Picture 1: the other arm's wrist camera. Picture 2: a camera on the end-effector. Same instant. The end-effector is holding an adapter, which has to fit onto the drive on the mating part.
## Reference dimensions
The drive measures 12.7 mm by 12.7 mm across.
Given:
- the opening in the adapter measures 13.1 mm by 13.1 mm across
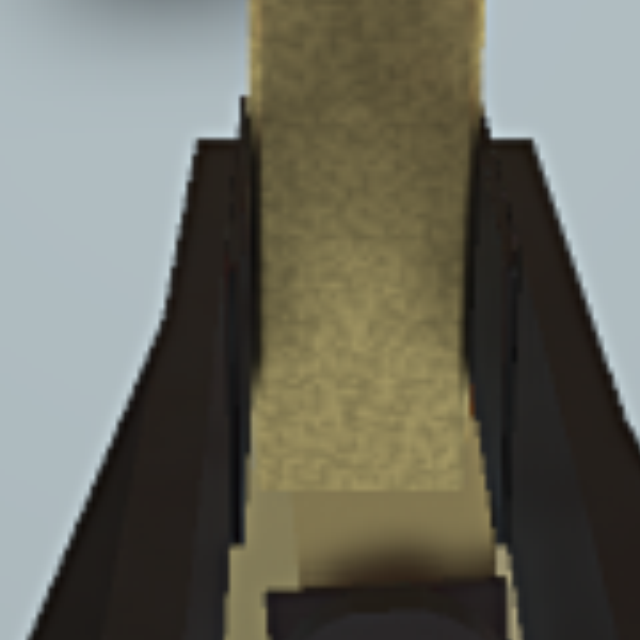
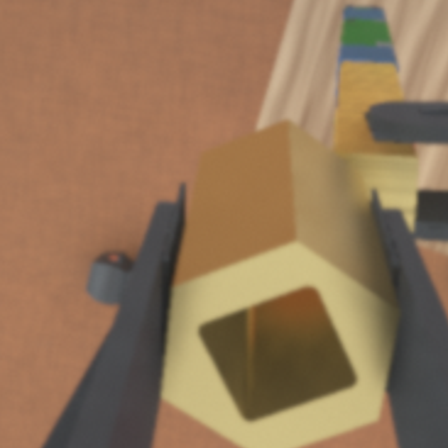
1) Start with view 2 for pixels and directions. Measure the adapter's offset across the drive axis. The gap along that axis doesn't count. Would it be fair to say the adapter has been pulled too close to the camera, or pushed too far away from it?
pushed

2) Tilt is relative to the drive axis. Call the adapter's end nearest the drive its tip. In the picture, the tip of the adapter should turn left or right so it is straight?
right

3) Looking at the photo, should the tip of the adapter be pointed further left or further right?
It should be pointed further right.

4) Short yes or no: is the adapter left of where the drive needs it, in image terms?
Yes

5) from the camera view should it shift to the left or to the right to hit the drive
to the right

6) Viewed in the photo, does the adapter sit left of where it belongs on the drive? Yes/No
Yes

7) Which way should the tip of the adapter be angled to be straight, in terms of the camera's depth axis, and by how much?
Away from the camera, 4°

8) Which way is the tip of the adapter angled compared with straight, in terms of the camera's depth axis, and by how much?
Toward the camera, 4°

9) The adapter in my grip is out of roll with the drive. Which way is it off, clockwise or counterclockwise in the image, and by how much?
Counterclockwise, by 25°.
